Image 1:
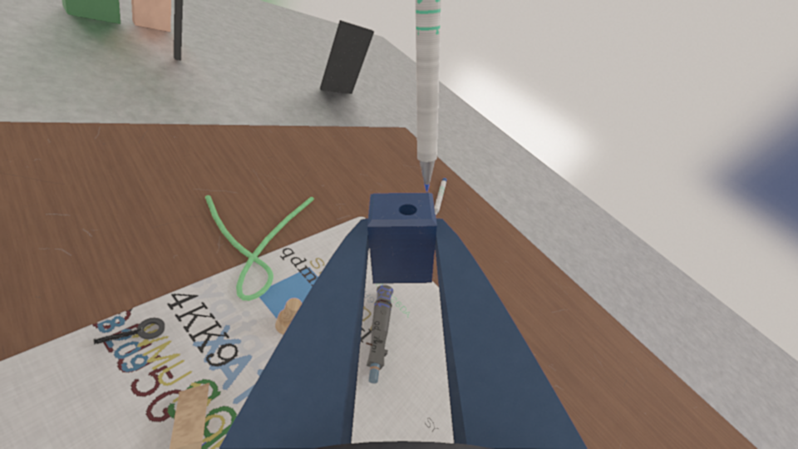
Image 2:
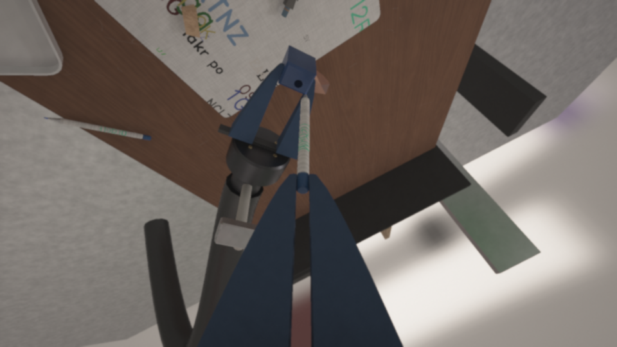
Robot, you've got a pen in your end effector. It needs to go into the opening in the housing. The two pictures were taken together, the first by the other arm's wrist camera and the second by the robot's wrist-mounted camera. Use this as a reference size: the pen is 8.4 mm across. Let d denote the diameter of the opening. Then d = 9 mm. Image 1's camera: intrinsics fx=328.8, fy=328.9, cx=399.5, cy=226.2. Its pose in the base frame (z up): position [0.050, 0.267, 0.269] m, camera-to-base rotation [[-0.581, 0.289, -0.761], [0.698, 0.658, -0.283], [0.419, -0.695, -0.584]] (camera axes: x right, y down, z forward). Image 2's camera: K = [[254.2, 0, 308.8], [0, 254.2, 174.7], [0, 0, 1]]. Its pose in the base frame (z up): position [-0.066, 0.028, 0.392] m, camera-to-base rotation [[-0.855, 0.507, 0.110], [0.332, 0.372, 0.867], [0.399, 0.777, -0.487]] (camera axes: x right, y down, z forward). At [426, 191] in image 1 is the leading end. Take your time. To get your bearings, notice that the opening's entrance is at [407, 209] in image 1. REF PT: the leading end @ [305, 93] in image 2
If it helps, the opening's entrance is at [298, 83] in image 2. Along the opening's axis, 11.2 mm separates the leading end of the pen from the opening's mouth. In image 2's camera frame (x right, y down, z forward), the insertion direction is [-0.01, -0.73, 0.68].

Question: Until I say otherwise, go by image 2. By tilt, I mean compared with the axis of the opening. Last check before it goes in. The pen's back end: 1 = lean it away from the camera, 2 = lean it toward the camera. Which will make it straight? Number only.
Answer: 1

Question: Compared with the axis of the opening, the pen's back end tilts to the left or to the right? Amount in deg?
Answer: Left, 1 degree

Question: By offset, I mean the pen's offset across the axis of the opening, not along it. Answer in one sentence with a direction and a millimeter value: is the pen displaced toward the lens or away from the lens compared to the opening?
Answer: It is displaced 4.2 mm away from the lens.
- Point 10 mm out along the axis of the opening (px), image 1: [408, 192]
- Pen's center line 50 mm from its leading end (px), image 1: [427, 74]
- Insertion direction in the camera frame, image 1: [0.01, 0.76, 0.65]
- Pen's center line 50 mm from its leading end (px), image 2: [304, 119]
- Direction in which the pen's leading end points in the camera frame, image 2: [0.00, -0.69, 0.72]
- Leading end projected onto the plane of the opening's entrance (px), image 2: [305, 87]
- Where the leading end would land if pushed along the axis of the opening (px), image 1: [425, 210]

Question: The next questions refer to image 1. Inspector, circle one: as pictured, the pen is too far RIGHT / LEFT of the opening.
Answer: Right

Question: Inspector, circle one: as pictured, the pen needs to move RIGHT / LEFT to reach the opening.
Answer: Left

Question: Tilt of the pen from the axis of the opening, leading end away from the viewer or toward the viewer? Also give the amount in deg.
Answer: Toward, 2 degrees

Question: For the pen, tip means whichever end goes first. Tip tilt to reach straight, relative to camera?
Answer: 2° away from the camera.
